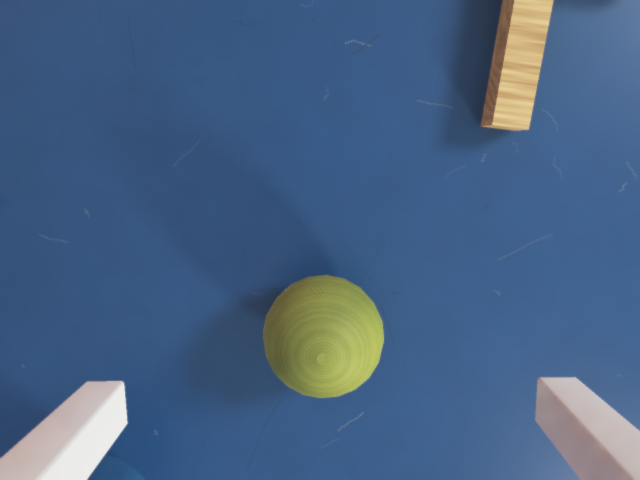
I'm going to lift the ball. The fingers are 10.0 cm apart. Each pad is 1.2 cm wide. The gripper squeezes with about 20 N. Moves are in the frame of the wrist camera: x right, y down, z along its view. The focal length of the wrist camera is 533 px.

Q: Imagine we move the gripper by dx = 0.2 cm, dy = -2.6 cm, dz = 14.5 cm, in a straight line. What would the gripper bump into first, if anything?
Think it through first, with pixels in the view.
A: Path of the gripper's tip: (329, 401) to (328, 266)
Height above the table: 16.3 cm to 1.5 cm
Nothing is in the way.
Answer: Nothing
